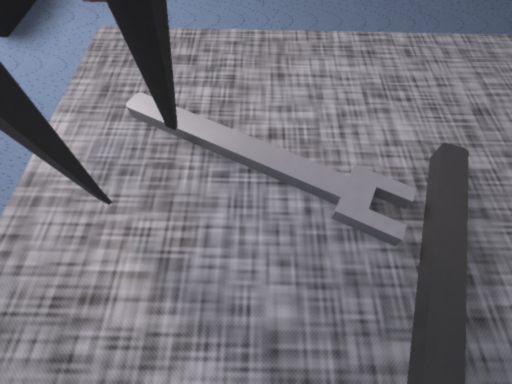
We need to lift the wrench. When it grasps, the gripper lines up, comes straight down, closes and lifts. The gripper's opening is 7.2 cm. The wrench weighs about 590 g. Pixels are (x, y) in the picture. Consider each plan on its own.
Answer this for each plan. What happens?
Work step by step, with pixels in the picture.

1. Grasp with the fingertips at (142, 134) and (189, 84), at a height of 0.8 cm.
Way in: clear.
The fingers overlap it by 0.5 cm from their tips.
Width at the pads: 2.1 cm
Once gripped, the pads press on it head-on.
Weight: about 590 g
Center of mass: (266, 158), 10.6 cm horizontally from the middle of where it's gripped
That's more twist than the pads can resist.
Answer: It swings in the fingers, since they grip too far from its center of mass.

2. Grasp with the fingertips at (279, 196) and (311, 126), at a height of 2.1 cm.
Way in: clear.
Between the pads: nothing. They close 0.8 cm short of it.
Answer: The fingers miss it, and close on air.
